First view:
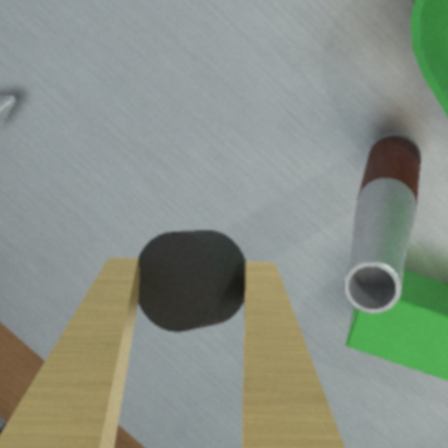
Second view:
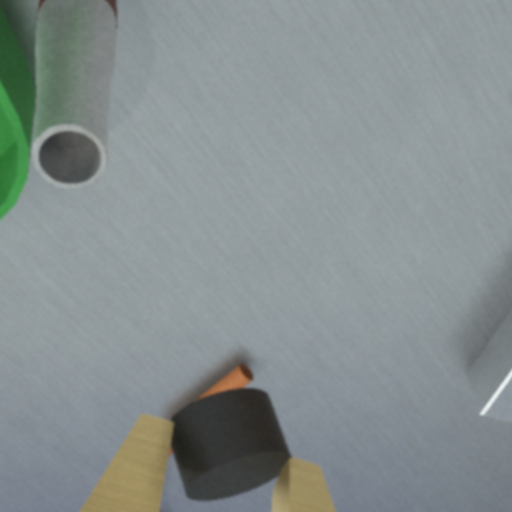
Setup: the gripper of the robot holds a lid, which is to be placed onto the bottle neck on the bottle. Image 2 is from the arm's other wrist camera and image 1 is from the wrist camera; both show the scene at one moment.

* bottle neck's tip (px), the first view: [372, 287]
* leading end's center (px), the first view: [208, 277]
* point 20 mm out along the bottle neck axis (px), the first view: [365, 327]
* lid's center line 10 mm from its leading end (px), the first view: [180, 281]
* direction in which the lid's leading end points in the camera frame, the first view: [0.48, 0.03, 0.88]
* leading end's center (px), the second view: [217, 413]
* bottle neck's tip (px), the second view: [70, 157]
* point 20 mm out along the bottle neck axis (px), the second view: [66, 221]
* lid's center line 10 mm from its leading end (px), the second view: [236, 467]
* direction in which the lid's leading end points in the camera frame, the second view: [-0.33, -0.85, 0.40]
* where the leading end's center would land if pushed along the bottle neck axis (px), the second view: [203, 268]
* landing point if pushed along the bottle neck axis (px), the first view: [248, 204]
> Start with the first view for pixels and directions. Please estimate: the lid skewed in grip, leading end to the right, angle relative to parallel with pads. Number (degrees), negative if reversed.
30
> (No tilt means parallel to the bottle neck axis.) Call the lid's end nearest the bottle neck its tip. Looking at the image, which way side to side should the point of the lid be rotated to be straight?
Left
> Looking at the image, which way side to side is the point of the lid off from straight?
Right
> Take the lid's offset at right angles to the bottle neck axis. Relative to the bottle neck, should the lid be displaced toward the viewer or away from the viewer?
Away from the viewer
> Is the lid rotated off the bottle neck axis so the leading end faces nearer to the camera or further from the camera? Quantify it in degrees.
further, 13°
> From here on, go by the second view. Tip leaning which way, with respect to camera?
Toward the camera.
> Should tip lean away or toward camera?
away
